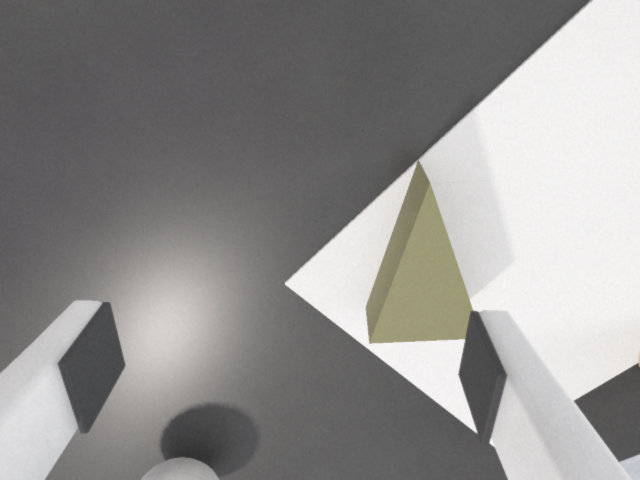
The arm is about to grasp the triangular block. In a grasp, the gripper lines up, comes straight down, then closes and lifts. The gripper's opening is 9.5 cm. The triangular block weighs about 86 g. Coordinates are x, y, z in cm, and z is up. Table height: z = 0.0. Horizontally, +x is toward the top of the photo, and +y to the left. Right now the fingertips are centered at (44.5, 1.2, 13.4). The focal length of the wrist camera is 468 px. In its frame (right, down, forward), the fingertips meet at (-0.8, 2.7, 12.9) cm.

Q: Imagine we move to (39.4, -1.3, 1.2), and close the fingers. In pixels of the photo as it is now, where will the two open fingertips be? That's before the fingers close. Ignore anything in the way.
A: (270, 265) and (442, 269)

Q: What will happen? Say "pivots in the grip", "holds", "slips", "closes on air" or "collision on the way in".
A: collision on the way in

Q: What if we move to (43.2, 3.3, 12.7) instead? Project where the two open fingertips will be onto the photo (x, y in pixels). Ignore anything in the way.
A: (69, 349) and (382, 356)

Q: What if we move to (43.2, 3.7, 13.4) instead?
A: (41, 367) and (368, 375)

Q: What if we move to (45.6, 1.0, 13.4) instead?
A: (119, 299) and (480, 308)

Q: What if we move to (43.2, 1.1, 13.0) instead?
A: (138, 361) and (459, 369)

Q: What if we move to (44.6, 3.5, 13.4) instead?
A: (35, 328) and (379, 336)

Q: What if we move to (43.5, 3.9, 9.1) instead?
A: (100, 277) and (358, 283)

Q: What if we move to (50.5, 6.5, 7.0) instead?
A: (6, 71) and (285, 75)
